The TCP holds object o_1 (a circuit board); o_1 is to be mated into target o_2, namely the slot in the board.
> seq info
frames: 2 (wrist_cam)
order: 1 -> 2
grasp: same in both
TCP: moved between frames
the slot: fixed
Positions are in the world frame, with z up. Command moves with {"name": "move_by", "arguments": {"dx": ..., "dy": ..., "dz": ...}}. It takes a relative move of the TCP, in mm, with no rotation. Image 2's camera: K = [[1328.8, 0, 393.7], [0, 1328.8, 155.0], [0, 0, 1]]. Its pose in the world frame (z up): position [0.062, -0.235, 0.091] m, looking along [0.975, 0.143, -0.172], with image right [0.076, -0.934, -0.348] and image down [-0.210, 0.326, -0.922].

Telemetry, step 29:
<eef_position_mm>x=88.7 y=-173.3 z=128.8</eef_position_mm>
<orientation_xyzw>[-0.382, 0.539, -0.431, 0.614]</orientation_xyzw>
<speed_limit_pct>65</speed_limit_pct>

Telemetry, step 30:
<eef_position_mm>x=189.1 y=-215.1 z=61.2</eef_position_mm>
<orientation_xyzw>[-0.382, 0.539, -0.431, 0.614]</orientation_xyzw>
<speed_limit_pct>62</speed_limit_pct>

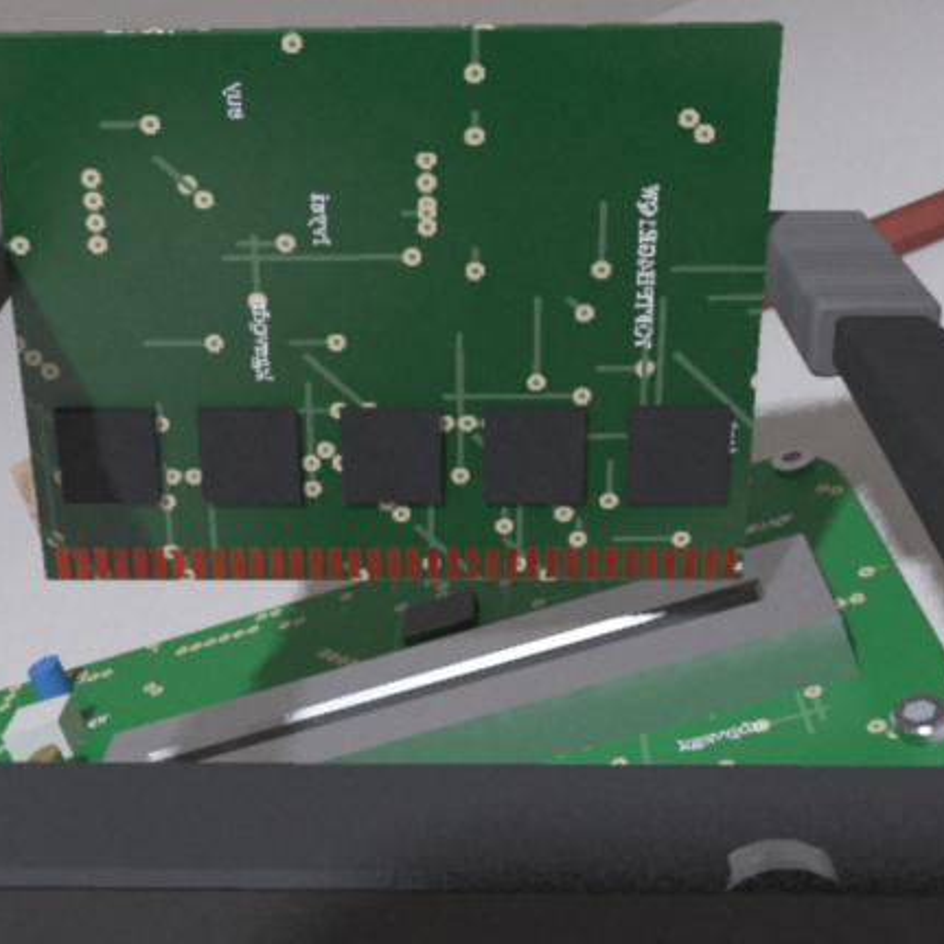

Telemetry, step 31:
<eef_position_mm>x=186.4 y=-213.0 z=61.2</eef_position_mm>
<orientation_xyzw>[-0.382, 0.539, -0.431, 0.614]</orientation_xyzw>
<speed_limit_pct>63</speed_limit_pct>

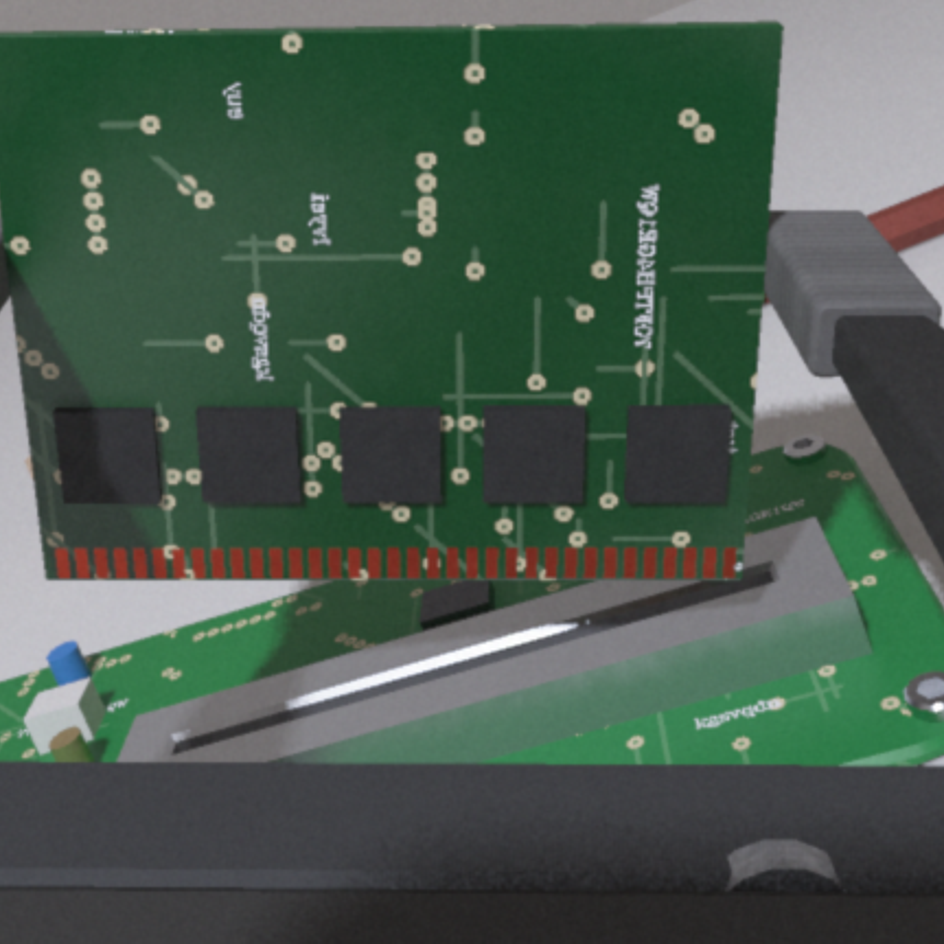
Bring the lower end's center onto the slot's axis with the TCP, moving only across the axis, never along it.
{"name": "move_by", "arguments": {"dx": 12.1, "dy": -0.5, "dz": 0.0}}
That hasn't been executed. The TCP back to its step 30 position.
{"name": "move_by", "arguments": {"dx": 2.7, "dy": -2.1, "dz": 0.0}}
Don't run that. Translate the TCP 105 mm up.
{"name": "move_by", "arguments": {"dx": 0.0, "dy": 0.0, "dz": 105.0}}
